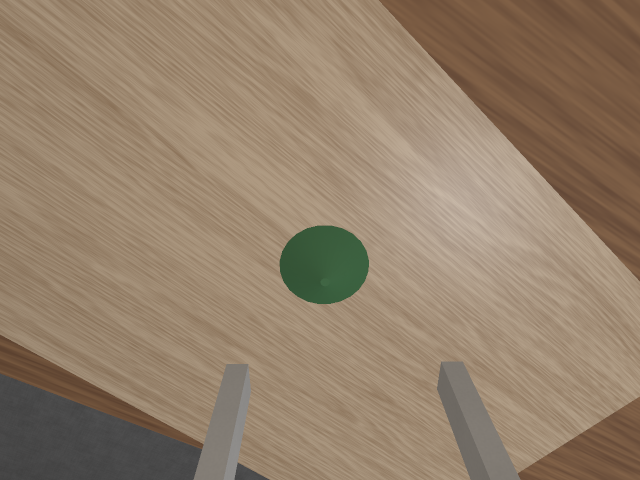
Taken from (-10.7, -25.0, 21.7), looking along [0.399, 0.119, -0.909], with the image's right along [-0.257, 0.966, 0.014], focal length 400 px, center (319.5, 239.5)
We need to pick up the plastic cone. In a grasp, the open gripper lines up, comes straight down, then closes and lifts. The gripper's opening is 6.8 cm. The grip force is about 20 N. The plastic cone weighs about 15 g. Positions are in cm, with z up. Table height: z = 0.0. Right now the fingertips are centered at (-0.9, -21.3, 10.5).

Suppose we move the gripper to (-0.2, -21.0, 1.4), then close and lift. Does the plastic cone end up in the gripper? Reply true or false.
false

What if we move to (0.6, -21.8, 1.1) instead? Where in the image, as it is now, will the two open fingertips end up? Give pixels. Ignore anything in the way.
(261, 275) and (376, 274)

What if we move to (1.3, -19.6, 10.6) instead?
(282, 427) and (458, 425)
